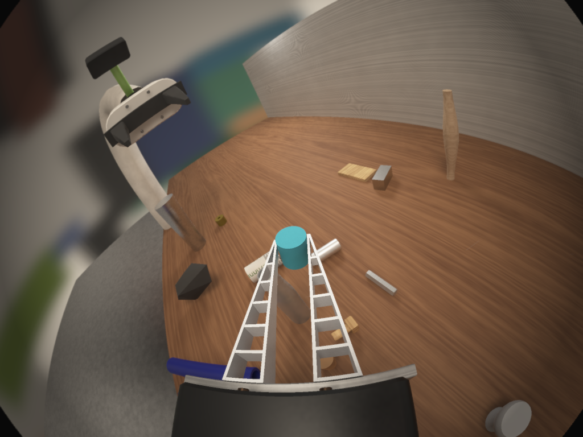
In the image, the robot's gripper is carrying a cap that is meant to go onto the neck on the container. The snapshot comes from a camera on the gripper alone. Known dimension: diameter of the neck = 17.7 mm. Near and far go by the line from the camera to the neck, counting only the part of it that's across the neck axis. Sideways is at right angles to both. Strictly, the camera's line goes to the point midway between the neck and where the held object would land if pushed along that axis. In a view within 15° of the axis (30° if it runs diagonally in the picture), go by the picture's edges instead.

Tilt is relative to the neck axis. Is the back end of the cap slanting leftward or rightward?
It slants rightward.

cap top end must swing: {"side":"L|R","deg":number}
{"side":"L","deg":10}

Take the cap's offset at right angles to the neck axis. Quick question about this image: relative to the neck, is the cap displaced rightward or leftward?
It's displaced rightward.

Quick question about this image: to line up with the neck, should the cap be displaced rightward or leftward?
It should be displaced leftward.

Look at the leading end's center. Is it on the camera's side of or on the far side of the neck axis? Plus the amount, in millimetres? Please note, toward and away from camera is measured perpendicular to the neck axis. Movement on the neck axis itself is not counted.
15.4 mm to the camera's side

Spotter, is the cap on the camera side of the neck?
Yes

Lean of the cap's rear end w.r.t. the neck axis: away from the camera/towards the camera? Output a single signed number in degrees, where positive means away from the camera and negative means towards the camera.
-6

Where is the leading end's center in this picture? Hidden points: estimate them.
(296, 258)

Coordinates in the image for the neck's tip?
(265, 273)

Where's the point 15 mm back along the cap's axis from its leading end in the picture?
(292, 245)

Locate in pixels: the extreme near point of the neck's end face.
(269, 279)

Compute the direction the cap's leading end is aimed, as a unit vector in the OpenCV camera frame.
[0.18, 0.76, 0.62]

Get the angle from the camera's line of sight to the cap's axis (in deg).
41

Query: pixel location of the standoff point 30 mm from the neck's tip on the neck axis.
(248, 251)

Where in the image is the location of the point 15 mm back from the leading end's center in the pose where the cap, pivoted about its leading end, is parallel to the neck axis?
(289, 246)

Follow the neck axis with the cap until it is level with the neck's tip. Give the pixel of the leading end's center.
(300, 265)

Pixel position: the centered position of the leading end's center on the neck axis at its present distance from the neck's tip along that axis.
(260, 267)
